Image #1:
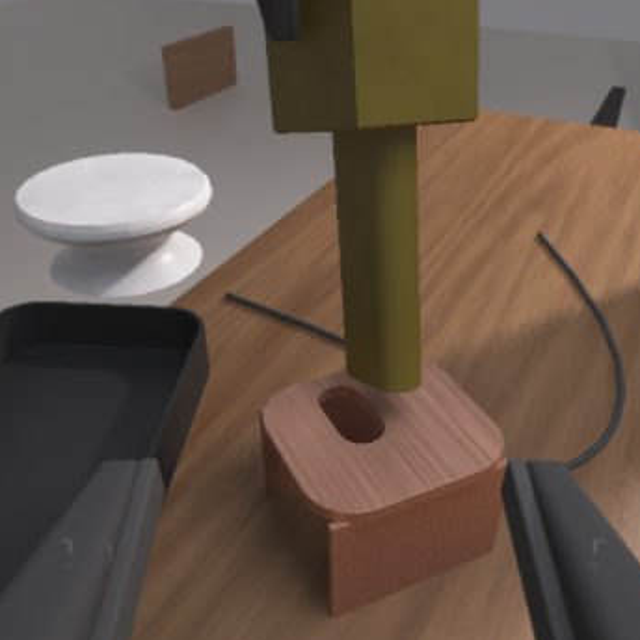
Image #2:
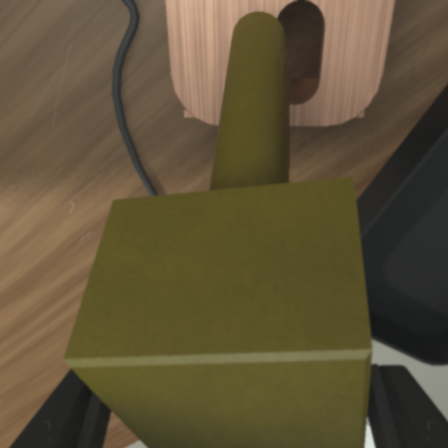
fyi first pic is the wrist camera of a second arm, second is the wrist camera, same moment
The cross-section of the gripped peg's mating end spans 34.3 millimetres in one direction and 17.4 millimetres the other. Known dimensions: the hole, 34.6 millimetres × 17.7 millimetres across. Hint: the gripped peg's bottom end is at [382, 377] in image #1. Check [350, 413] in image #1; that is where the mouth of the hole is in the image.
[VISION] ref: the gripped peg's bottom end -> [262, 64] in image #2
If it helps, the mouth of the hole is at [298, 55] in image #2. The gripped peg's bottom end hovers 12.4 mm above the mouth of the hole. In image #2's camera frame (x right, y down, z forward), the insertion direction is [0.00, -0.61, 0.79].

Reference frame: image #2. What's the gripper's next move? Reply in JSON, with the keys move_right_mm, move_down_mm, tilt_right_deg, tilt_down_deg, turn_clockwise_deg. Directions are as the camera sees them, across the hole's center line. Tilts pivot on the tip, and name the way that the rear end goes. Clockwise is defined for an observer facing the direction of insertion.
{"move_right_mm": 13.4, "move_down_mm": -0.4, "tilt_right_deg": 4, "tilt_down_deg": -17, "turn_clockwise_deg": 10}

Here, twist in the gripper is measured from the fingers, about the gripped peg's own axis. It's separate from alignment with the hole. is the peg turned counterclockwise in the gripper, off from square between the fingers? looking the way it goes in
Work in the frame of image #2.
yes

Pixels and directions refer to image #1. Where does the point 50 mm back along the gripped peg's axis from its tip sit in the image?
[377, 244]

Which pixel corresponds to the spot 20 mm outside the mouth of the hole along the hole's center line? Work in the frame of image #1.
[351, 371]

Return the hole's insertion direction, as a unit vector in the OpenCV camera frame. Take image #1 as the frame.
[0.00, 0.80, 0.60]

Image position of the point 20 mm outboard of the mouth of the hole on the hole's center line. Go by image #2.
[303, 68]

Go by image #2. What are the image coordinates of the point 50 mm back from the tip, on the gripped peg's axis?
[255, 158]

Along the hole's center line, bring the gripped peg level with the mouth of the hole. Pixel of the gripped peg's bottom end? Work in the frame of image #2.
[260, 56]

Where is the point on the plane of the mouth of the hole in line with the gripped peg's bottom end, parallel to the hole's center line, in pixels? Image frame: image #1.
[381, 403]

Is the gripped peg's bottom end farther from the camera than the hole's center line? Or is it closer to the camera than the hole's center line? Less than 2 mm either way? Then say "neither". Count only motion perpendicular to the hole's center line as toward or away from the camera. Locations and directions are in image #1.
Farther

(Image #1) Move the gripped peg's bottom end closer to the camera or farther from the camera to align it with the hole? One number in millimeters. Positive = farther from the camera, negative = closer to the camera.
-6.9
